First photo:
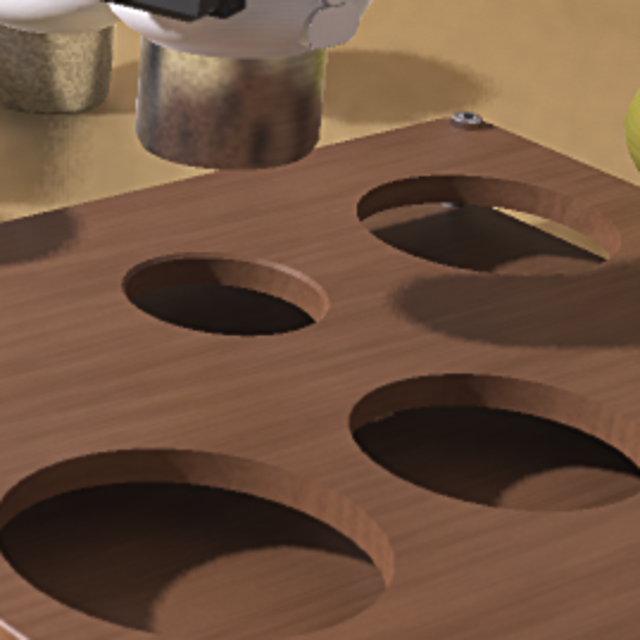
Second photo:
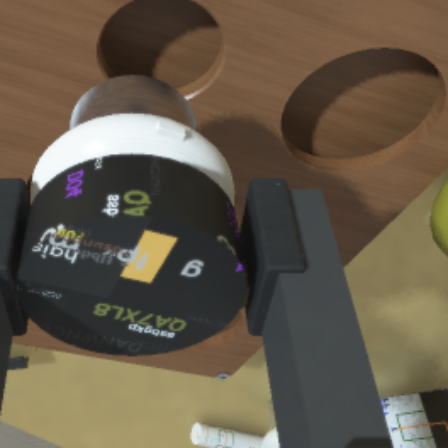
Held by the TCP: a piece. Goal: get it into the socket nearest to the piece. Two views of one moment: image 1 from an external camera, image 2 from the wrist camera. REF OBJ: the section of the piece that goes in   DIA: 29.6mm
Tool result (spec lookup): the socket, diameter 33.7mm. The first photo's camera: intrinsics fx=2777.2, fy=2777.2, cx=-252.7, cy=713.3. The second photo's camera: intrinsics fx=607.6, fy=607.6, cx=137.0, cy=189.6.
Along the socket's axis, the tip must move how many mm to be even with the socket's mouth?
29 mm
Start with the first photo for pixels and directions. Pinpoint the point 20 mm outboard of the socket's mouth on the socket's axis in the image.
[240, 181]
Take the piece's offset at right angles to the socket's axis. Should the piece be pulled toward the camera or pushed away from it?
pushed
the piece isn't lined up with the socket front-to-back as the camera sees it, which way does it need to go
back, away from the camera
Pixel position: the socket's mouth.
[225, 292]
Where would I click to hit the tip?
[226, 141]
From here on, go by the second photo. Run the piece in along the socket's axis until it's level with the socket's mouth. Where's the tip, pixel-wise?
[133, 54]
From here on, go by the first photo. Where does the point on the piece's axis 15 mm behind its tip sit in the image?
[233, 50]
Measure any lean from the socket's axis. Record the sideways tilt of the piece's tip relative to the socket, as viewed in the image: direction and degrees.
Right, 3.2°
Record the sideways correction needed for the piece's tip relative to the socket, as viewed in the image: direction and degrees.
Left, 3.2°
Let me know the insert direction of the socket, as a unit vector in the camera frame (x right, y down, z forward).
[-0.03, 0.84, 0.53]
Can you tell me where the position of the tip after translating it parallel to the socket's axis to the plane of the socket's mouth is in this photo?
[204, 306]
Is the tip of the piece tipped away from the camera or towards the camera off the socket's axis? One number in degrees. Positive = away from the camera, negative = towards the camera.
-1.5
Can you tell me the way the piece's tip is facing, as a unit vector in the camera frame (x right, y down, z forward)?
[0.02, 0.86, 0.50]
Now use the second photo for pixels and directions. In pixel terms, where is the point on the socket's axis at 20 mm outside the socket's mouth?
[163, 100]
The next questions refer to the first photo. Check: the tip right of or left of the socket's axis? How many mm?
3 mm left
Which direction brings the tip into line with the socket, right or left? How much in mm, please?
3 mm right
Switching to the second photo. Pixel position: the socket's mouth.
[161, 53]
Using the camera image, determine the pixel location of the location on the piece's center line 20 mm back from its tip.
[132, 182]
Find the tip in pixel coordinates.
[133, 125]
